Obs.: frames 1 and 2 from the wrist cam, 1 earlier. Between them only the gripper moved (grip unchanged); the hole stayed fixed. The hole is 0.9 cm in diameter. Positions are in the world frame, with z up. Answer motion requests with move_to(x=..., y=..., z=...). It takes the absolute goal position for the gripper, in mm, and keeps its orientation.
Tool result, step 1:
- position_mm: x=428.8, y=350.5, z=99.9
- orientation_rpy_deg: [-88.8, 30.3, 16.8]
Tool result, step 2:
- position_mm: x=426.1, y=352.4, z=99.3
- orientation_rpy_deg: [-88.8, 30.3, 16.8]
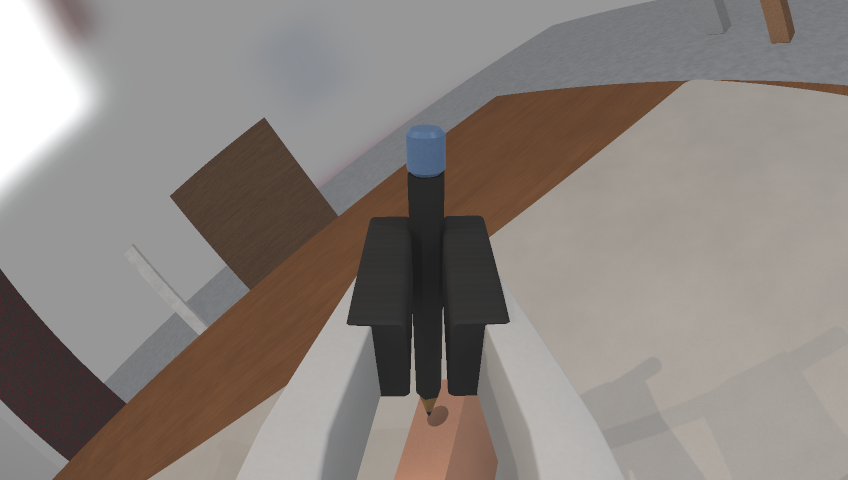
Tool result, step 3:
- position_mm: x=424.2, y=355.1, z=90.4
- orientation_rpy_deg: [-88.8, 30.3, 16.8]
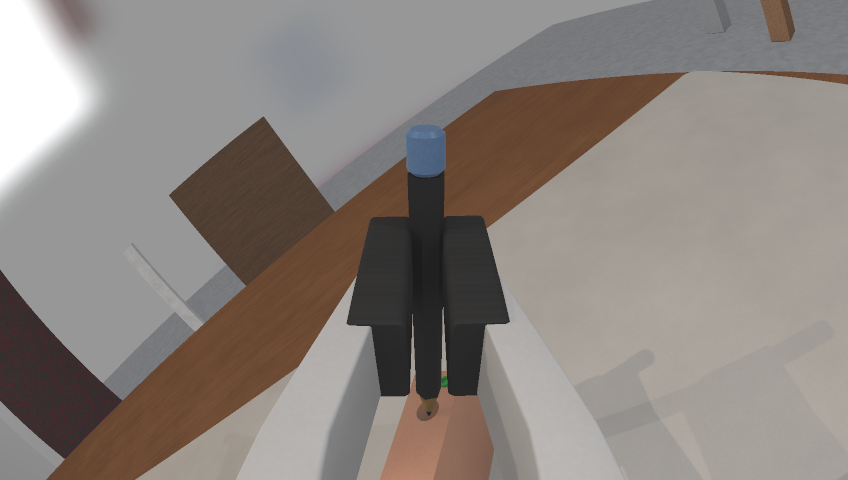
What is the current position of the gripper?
x=424.2, y=355.1, z=90.4

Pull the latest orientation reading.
[-88.8, 30.3, 16.8]
